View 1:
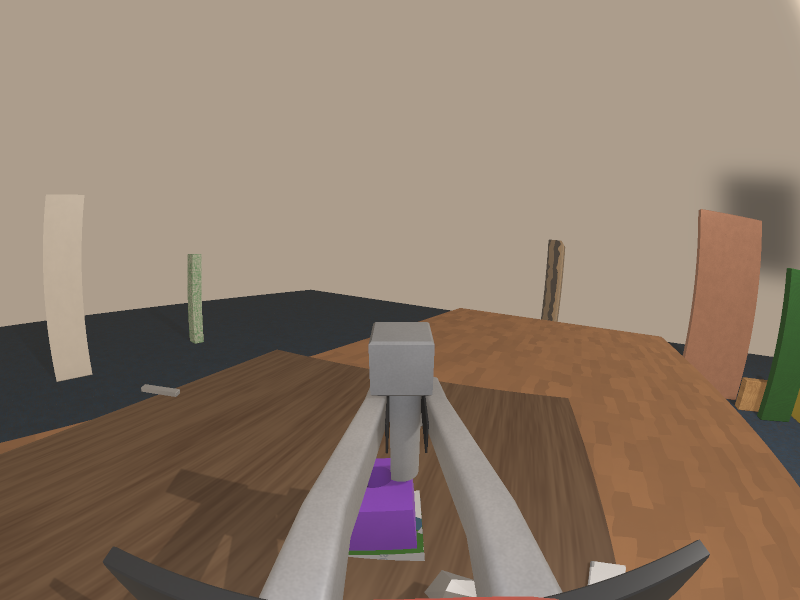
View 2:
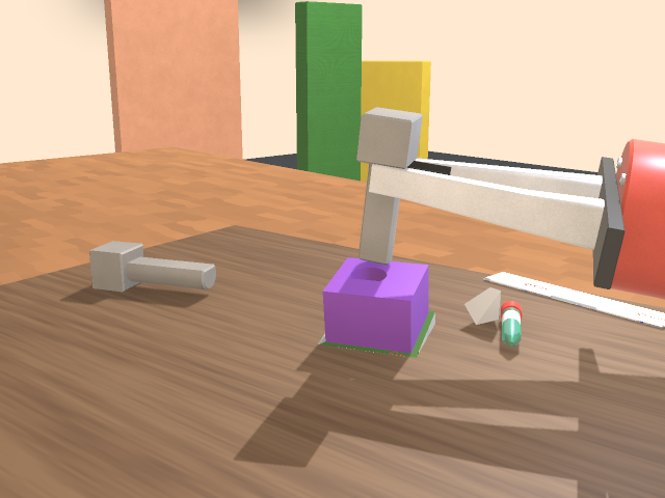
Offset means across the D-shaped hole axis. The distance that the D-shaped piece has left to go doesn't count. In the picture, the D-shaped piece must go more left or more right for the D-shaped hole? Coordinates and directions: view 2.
More left

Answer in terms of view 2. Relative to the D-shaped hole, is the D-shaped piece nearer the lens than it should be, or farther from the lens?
Farther

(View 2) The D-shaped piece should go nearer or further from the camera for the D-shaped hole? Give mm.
Nearer, 12.6 mm.

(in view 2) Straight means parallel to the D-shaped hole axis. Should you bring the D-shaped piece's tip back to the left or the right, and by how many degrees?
The right, 8°

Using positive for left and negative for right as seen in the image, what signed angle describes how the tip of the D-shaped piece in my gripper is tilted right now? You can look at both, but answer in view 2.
8°

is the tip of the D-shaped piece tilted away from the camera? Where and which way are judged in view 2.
no

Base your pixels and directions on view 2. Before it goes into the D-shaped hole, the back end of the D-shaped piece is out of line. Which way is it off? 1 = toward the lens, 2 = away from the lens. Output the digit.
2

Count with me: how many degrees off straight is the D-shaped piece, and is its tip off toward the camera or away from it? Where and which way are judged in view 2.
3 degrees, toward the camera.
